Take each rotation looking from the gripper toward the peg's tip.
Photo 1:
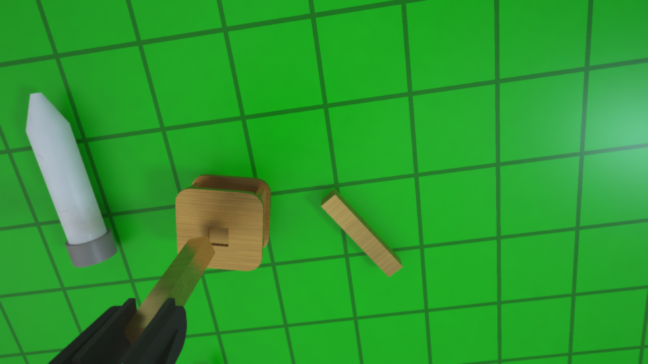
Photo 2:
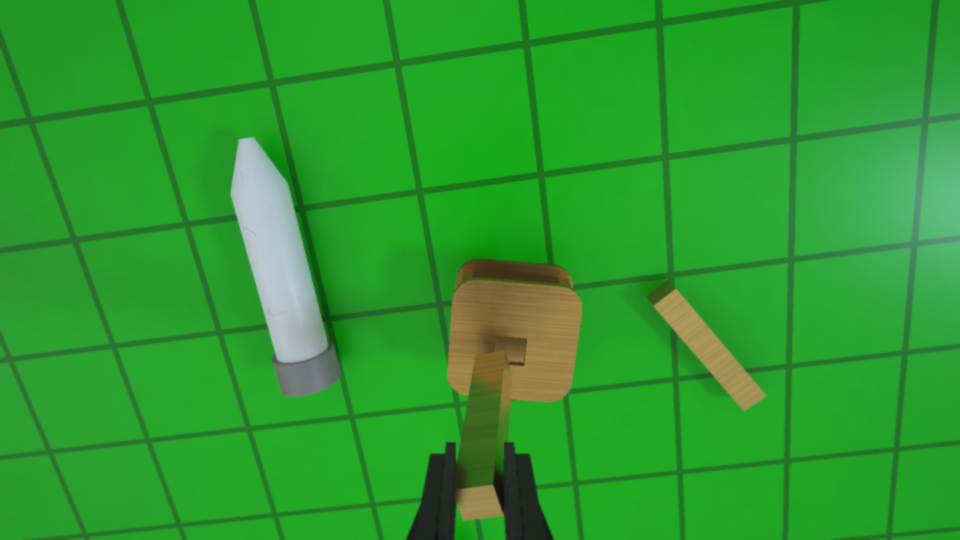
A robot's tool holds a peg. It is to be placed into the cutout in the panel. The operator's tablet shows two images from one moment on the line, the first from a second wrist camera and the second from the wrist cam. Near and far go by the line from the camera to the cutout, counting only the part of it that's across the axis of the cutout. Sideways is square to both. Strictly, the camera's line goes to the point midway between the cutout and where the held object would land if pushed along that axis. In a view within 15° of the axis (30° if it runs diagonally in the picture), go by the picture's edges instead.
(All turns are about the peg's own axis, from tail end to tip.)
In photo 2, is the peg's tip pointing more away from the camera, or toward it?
away
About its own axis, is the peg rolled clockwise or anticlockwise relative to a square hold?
anticlockwise
